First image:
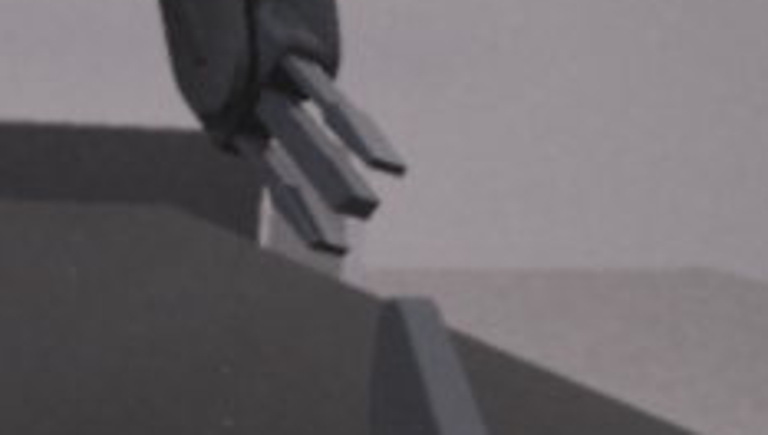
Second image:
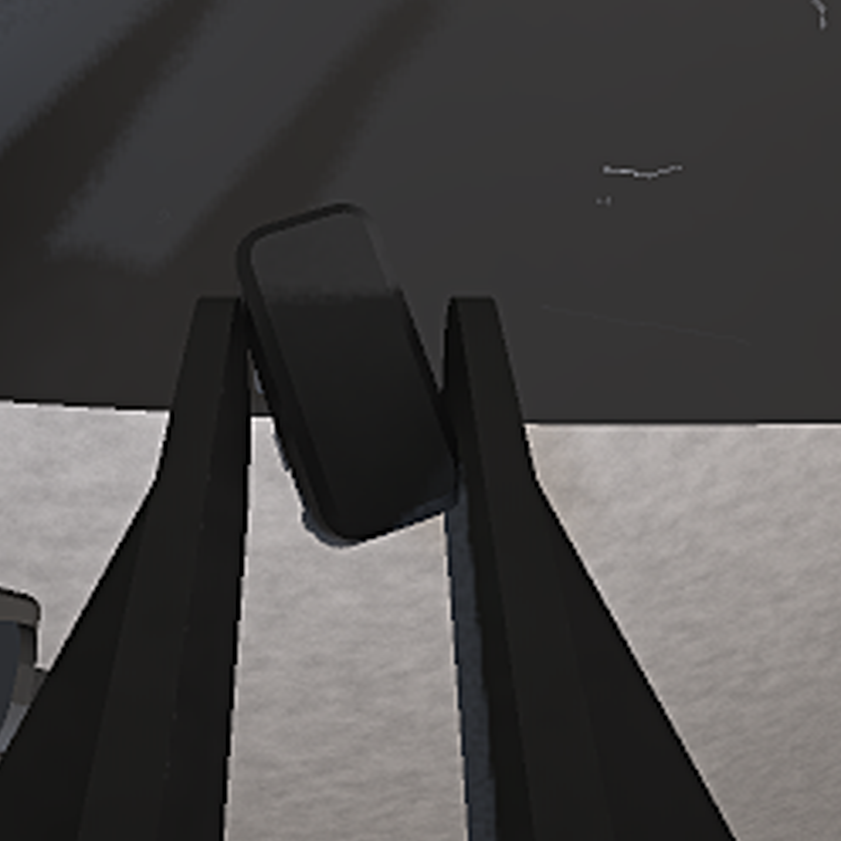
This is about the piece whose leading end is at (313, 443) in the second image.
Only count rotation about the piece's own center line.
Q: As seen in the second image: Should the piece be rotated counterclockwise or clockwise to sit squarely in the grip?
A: Clockwise
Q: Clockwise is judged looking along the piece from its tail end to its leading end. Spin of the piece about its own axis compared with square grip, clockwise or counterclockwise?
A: Counterclockwise
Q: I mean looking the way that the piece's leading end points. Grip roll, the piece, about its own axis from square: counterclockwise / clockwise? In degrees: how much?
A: Counterclockwise, 20°
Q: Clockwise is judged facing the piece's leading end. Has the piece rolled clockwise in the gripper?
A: Yes
